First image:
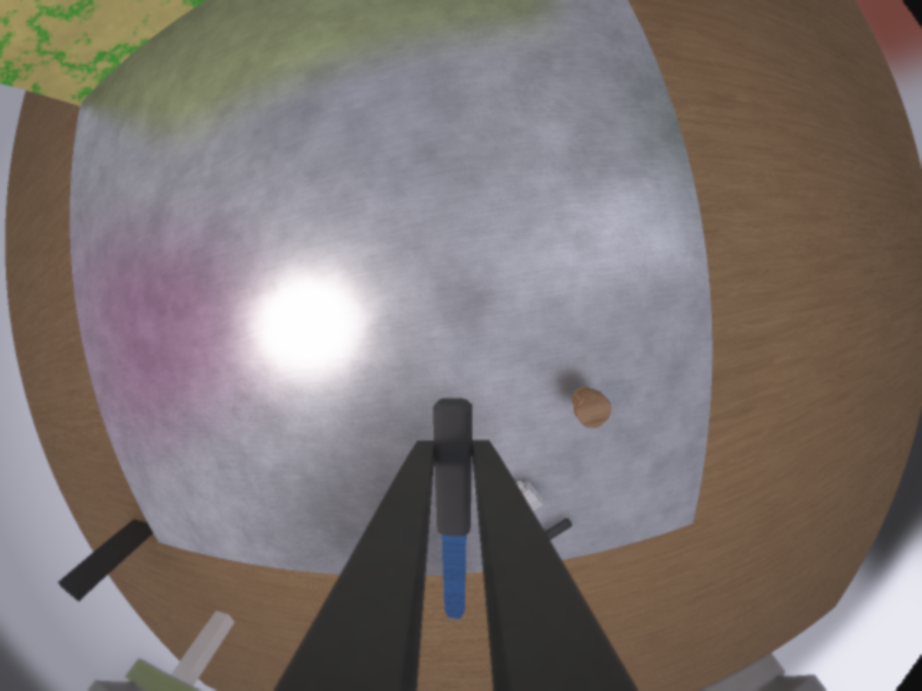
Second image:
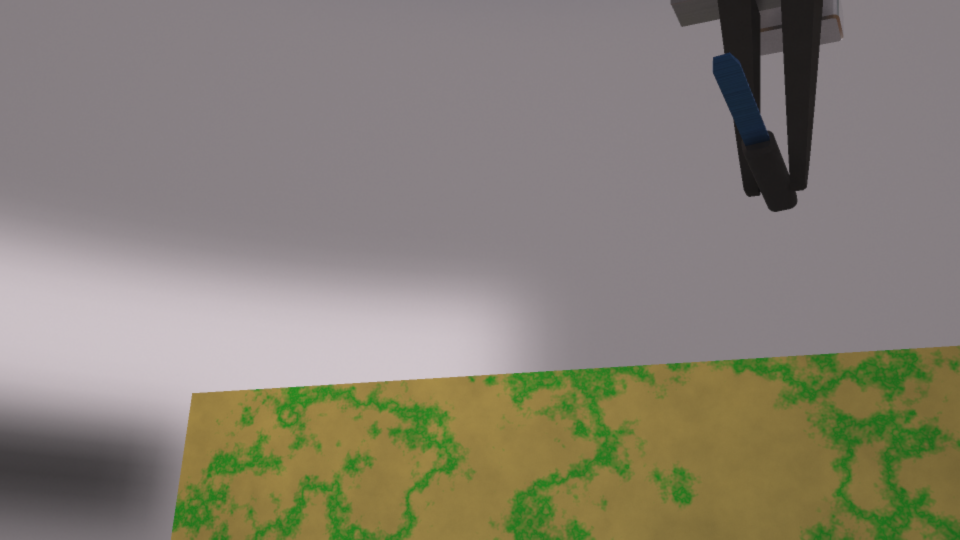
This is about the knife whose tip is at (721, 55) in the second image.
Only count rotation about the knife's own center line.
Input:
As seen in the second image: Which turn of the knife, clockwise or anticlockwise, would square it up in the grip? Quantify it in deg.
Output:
6° clockwise
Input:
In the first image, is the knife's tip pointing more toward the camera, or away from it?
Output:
Away
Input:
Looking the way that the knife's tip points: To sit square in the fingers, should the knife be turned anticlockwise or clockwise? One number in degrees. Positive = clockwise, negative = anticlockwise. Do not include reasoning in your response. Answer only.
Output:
-6
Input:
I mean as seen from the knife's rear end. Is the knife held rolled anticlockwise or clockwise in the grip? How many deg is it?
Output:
6° clockwise
